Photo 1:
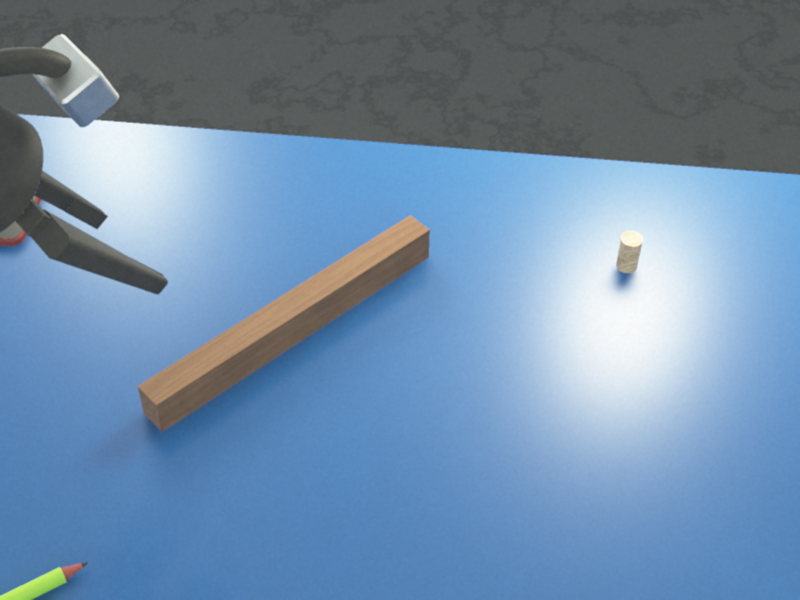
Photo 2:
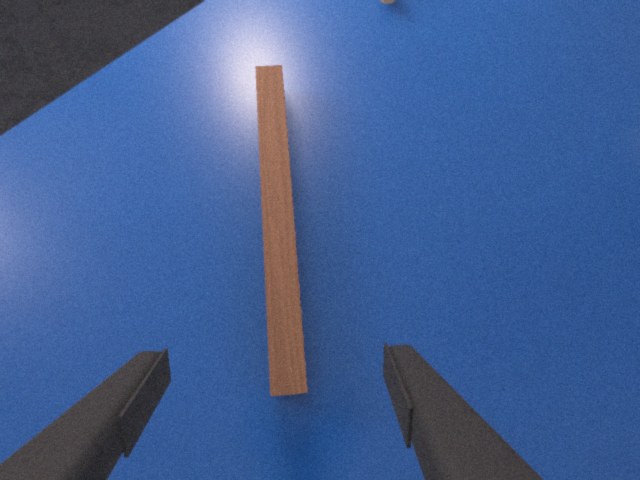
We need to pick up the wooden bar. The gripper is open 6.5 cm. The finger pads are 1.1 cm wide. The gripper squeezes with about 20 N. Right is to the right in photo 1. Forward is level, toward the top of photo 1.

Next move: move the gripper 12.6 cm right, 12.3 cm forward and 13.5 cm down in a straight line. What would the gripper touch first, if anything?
Nothing
